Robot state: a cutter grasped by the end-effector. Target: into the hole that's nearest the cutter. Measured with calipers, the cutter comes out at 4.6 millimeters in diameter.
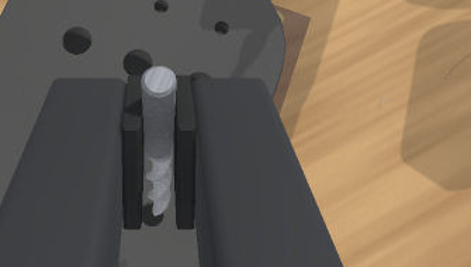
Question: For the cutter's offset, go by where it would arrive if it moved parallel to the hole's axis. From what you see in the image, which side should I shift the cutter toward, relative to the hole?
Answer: The left
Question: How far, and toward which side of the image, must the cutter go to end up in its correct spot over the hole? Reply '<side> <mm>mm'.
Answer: left 1.3mm
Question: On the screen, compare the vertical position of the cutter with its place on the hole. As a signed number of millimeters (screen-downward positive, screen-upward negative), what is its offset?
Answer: -1.1 mm
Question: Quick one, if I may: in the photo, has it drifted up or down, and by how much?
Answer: Up, 1.1 mm
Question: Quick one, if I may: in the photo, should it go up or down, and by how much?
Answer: Down, 1.1 mm
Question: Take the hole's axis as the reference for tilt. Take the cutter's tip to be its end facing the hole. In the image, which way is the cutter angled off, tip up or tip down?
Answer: Tip down
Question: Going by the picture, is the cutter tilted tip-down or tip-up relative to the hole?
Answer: tip-down
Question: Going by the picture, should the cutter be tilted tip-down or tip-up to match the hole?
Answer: tip-up
